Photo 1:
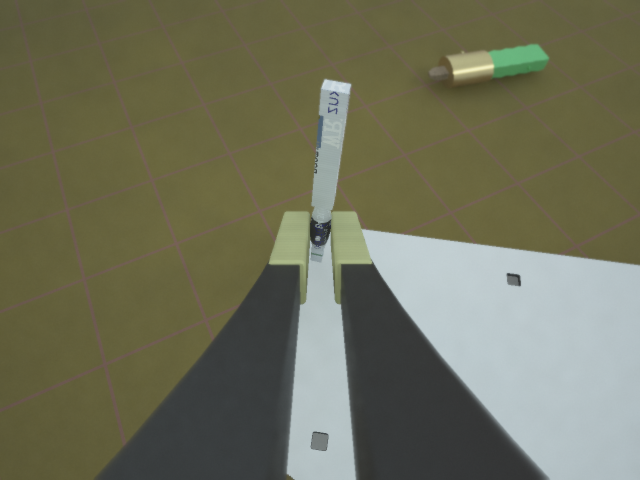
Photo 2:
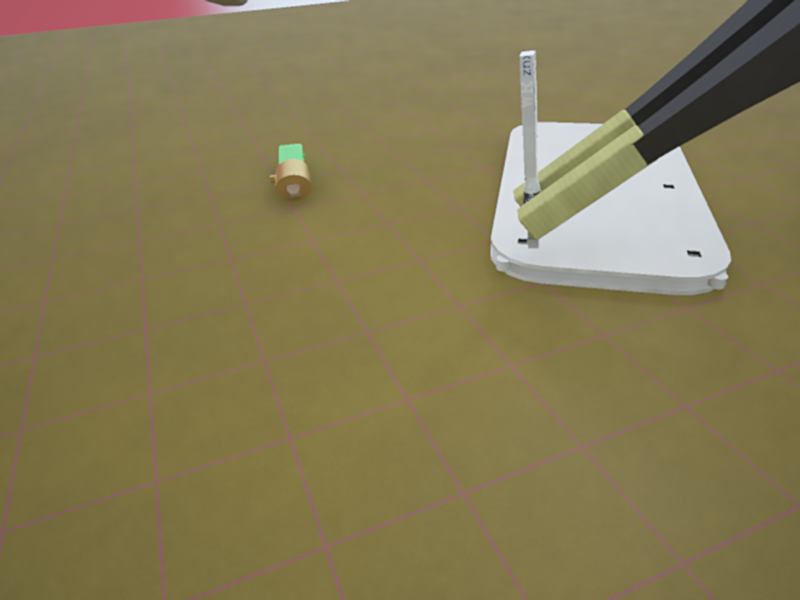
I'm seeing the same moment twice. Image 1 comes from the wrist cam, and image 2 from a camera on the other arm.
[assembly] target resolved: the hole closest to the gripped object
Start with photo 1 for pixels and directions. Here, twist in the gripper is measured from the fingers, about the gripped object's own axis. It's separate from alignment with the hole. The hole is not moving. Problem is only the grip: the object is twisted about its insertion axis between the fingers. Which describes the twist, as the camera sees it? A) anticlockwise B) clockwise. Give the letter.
B
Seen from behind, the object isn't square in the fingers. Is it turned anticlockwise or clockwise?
clockwise
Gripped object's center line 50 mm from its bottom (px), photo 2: [528, 92]
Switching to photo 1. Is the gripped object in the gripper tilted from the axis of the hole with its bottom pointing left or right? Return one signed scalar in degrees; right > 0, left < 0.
-3
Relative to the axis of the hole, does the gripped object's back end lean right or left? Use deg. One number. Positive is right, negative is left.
3
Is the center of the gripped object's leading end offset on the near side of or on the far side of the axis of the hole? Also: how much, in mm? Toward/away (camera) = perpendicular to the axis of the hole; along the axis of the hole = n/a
Near side, 3 mm
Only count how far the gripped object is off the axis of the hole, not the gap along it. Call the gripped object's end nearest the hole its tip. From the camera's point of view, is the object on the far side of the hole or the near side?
The near side
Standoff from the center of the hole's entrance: 3 mm
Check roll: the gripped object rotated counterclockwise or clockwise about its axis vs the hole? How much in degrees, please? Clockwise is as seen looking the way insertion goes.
Clockwise, 4°
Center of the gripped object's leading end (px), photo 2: [533, 246]
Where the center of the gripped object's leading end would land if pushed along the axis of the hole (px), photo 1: [316, 262]
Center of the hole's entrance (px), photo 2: [523, 241]
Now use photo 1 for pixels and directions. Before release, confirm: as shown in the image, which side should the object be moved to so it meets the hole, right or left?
Right
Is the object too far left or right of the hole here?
left
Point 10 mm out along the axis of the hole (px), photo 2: [526, 215]
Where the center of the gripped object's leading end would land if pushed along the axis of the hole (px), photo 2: [532, 254]
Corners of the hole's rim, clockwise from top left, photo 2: [518, 238], [529, 239], [529, 244], [517, 243]
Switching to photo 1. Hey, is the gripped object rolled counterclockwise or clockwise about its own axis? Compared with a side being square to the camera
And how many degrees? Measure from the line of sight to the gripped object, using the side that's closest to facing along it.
Clockwise, 7°
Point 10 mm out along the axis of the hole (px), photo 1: [346, 240]
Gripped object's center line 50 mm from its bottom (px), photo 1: [331, 128]
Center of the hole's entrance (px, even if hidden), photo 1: [344, 256]
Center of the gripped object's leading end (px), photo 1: [317, 257]
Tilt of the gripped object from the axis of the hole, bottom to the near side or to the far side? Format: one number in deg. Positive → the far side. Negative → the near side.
-7
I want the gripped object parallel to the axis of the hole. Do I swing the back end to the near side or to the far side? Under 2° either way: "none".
Near side
